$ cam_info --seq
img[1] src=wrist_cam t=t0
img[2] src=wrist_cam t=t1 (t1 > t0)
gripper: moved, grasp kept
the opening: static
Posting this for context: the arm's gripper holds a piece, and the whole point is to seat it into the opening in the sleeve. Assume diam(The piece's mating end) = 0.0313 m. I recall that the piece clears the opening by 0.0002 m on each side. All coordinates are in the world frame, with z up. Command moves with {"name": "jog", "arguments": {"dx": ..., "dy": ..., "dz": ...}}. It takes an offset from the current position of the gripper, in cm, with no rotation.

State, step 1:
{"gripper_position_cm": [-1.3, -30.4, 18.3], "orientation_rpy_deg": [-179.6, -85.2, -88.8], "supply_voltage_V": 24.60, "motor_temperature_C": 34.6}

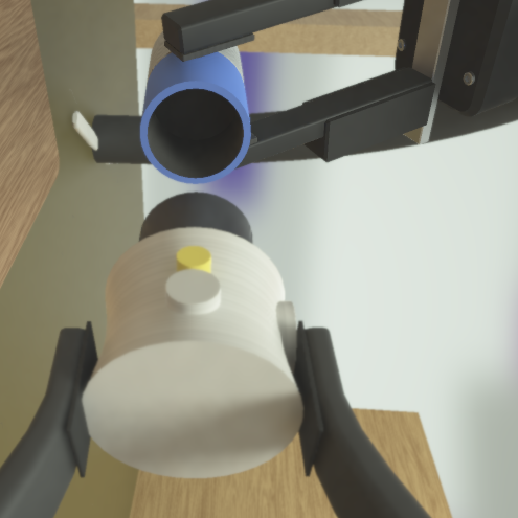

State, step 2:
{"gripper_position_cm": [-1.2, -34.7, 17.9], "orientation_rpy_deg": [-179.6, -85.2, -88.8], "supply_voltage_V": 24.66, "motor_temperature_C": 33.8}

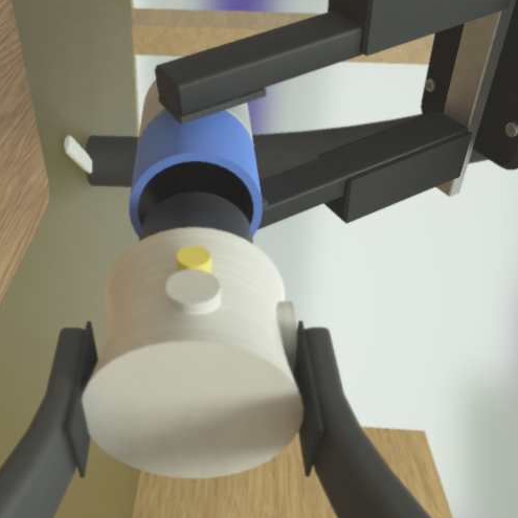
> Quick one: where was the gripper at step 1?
[-1.3, -30.4, 18.3]
